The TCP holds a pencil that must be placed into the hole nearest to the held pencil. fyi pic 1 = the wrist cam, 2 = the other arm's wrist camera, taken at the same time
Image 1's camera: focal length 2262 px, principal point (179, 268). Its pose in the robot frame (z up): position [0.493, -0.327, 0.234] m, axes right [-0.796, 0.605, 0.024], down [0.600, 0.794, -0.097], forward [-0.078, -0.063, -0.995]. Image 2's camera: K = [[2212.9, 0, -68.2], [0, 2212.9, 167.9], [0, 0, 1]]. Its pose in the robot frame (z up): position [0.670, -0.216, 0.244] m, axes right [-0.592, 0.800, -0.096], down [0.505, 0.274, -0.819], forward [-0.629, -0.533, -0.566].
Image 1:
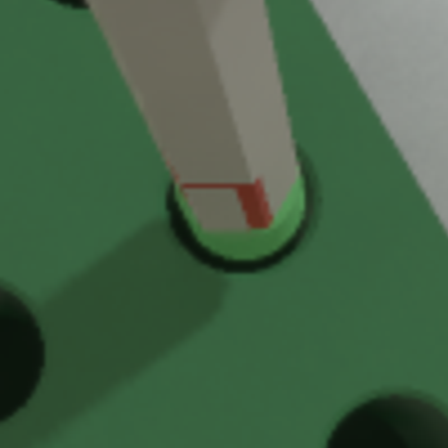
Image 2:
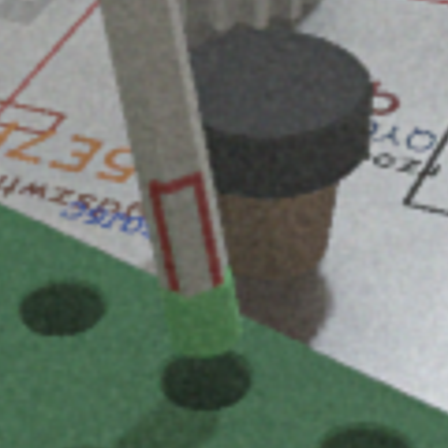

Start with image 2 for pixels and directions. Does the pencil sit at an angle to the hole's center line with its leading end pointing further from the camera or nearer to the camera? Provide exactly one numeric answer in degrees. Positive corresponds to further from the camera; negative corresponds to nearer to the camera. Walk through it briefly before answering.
If it were straight, the pencil would be seen about 51° from end-on
It's seen about 52° from end-on
Its upper end leans 52 - 51 = 1° further from the camera, so its leading end points nearer to the camera
Final answer: -1
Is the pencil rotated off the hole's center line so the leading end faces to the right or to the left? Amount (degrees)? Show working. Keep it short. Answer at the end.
Leading end at (207, 339)
50 mm back along its center line: (143, 26)
If it were straight, that would be at (196, 24)
The difference has a component of 53.0 px to the left
At about 8.16 px/mm, that's 53.0 / 8.16 = 6.5 mm
Its upper end leans asin(6.5 / 50) = 7° that way, so its leading end points to the right
Final answer: Right, 7 degrees
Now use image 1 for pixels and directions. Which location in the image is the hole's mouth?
(240, 199)
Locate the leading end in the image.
(244, 202)
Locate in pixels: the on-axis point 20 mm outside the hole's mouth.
(253, 166)
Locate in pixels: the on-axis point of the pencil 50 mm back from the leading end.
(191, 48)
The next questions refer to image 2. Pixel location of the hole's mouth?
(205, 377)
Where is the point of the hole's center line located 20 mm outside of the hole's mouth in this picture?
(201, 262)
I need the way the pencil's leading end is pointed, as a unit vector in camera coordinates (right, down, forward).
[0.22, 0.82, 0.53]
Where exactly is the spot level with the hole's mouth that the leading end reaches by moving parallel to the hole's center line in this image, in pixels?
(208, 383)
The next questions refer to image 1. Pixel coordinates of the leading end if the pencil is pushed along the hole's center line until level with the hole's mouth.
(240, 214)
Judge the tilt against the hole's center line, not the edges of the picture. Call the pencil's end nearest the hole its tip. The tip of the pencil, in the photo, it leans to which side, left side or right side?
right
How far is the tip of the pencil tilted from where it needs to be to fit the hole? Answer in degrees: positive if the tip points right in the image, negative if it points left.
+7°
